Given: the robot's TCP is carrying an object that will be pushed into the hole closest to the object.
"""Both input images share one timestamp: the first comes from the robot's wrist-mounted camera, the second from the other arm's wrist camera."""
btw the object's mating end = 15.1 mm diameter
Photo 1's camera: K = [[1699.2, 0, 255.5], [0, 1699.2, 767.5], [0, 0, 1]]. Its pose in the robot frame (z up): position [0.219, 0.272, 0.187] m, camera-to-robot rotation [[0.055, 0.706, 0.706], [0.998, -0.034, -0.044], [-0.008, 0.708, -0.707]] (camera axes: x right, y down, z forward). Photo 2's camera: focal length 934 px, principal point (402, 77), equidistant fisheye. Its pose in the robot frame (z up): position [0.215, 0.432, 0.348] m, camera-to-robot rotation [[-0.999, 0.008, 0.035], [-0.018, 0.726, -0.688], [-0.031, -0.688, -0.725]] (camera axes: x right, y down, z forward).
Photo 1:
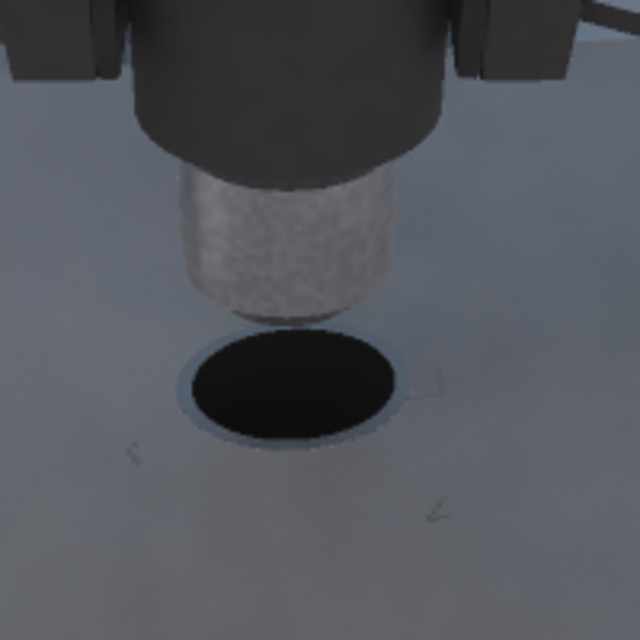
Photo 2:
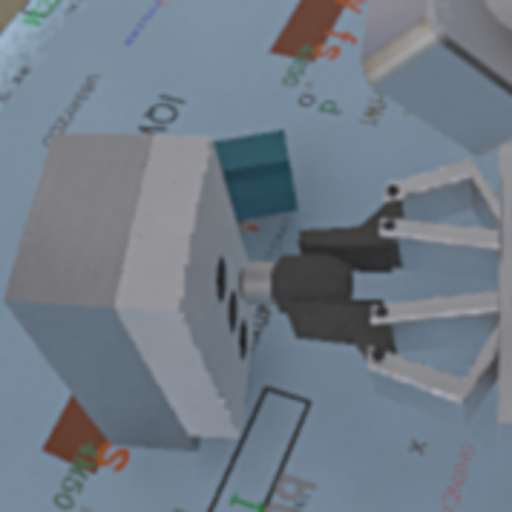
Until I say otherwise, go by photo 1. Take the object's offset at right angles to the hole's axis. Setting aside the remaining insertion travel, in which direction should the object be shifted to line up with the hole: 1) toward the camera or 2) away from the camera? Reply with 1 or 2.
1
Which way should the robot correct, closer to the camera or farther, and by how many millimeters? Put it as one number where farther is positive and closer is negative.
-1.7 mm
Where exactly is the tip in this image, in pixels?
(287, 285)
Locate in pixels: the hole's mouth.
(293, 382)
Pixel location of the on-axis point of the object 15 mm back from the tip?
(288, 86)
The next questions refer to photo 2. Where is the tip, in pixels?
(242, 282)
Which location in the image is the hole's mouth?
(221, 279)
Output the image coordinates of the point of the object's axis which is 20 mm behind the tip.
(299, 284)
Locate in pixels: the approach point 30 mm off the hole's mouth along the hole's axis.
(307, 281)
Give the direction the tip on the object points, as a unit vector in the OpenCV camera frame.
[-0.99, 0.01, 0.11]
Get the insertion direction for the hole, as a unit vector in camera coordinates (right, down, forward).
[-1.00, 0.01, 0.04]
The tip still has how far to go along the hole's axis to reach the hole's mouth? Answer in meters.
0.0071 m
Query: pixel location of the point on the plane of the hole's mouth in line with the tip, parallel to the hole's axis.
(222, 282)
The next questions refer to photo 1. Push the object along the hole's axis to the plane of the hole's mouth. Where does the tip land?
(291, 370)
